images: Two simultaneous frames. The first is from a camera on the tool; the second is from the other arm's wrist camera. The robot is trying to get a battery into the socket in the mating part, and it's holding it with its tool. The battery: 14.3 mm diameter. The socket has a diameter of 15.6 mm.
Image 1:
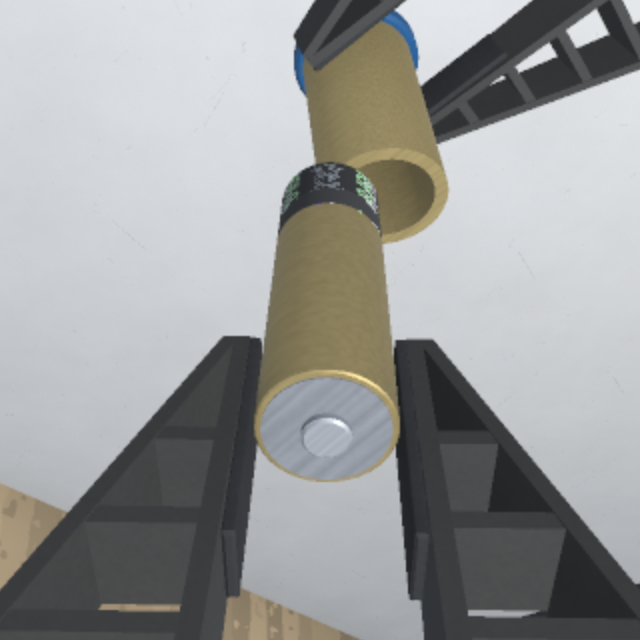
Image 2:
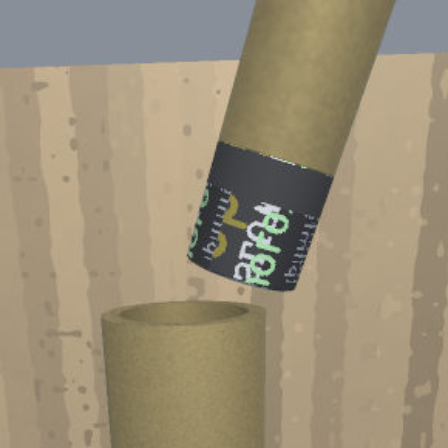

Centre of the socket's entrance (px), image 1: (384, 198)
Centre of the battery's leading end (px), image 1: (330, 206)
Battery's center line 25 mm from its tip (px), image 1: (328, 295)
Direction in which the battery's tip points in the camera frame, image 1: [0.01, -0.52, 0.85]
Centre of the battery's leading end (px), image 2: (240, 274)
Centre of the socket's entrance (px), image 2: (183, 311)
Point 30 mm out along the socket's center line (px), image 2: (173, 19)
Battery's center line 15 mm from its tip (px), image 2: (279, 147)
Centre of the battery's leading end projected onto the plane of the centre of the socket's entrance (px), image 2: (240, 303)
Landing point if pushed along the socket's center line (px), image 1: (327, 189)
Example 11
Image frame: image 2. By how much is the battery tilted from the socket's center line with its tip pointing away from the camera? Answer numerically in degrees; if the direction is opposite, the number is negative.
5
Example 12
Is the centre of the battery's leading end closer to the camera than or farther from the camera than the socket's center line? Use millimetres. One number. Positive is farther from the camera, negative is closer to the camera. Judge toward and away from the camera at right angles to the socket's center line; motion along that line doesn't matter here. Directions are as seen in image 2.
5.9
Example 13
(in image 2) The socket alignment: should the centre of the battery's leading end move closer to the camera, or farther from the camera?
Closer
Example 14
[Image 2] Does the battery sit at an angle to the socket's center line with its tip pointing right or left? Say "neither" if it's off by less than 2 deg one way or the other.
Left
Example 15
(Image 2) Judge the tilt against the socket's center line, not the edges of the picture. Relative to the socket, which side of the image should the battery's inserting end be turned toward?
Right
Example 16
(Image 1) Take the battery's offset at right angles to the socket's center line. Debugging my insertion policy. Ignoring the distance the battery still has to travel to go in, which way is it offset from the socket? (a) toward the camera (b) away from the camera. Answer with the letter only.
a
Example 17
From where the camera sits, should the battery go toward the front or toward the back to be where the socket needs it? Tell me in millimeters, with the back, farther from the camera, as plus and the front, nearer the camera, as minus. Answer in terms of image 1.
+4.0 mm
